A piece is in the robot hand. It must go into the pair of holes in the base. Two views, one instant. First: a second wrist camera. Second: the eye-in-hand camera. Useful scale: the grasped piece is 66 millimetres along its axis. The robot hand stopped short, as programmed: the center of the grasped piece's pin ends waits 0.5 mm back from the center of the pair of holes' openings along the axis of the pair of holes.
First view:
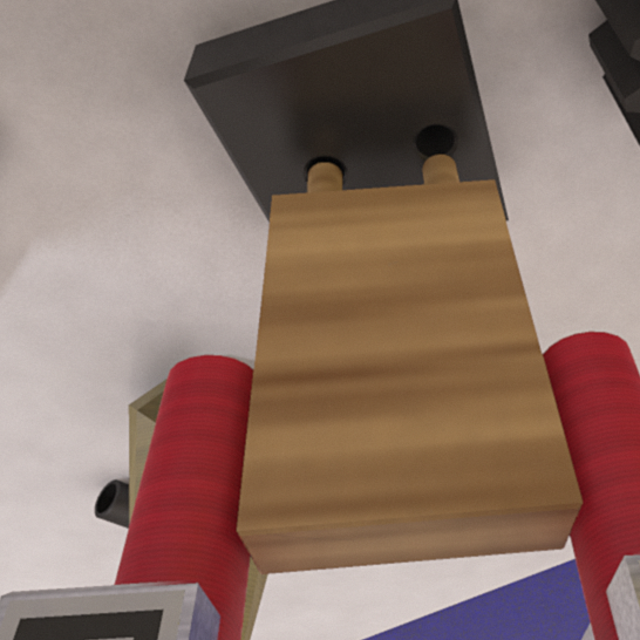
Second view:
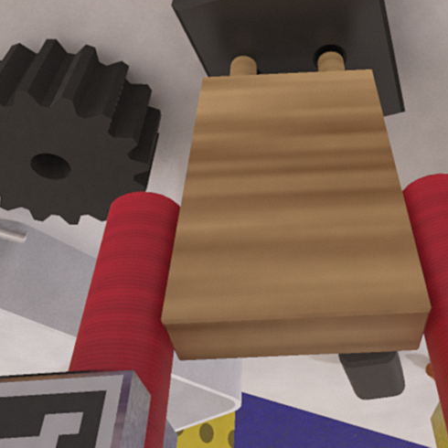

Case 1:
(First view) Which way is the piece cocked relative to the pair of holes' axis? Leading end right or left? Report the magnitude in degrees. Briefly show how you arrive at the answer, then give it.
Leading end at (382, 170)
50 mm back along its center line: (401, 412)
If it were straight, that would be at (397, 411)
The difference has a component of 4.4 px right
At about 7.89 px/mm, that's 4.4 / 7.89 = 0.6 mm
Its rear end leans asin(0.6 / 50) = 1° that way, so its leading end points left
Answer: 1° left
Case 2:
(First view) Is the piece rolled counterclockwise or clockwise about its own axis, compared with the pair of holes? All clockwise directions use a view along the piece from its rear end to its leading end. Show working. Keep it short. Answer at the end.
Across its leading end, its midline runs from (309, 175) to (454, 165)
Matched to the pair of holes, that would run from (313, 189) to (453, 150)
So it's rolled about 14° clockwise
Answer: Clockwise
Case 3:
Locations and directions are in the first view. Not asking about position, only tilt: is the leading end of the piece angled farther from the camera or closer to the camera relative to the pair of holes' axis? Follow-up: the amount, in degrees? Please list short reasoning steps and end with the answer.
If it were straight, the piece would be seen about 37° from end-on
It's seen about 37° from end-on
Its rear end leans 37 - 37 = 0°
Answer: 0°
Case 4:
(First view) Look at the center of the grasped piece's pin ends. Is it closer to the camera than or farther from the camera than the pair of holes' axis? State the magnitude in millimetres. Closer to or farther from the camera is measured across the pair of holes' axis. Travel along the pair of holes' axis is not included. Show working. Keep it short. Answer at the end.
The first view: leading end at (382, 170), pair of holes at (379, 158)
The second view: leading end at (287, 63), pair of holes at (288, 69)
Let g be the gap along the axis, d the offset away from the first view's camera, and s the offset to the right in the first view
s ≈ 0.3 mm
In the first view it looks 2.1 mm out along the axis: 0.59 g + 0.81 d = 2.1
In the second view it looks -1.5 mm out along the axis: 0.59 g - 0.81 d - 0.01 s = -1.5
Solving: g = 0.5 mm, d = 2.2 mm
Answer: 2.2 mm farther
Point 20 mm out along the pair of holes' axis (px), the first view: (384, 235)
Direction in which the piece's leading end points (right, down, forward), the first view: [-0.07, -0.72, 0.69]
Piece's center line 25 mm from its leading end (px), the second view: (289, 135)
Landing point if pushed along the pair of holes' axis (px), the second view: (286, 61)
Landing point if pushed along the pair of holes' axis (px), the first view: (382, 168)
